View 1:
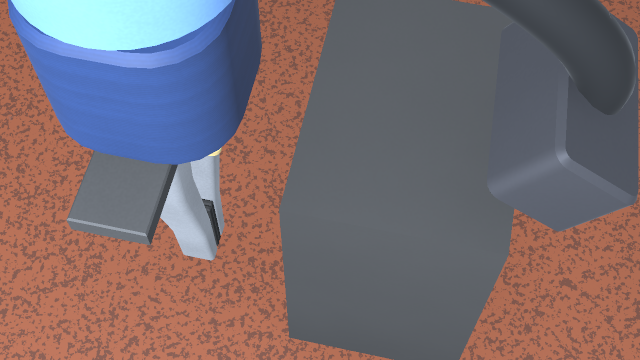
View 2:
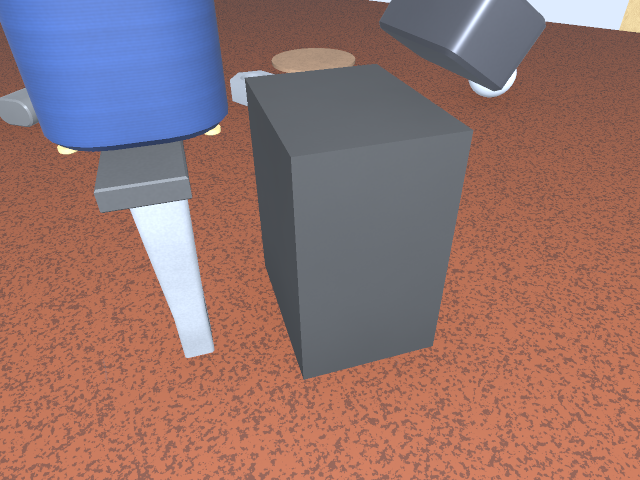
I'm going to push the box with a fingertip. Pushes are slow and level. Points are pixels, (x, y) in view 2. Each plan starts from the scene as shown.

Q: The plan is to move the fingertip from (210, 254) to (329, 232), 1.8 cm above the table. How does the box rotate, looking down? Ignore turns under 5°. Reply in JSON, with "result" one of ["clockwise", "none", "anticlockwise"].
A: {"result": "clockwise"}

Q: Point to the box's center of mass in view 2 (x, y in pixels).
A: (341, 215)

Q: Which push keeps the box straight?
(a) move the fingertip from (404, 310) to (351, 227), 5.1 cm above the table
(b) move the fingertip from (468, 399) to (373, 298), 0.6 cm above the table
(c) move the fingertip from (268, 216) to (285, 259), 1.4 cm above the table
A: (a)
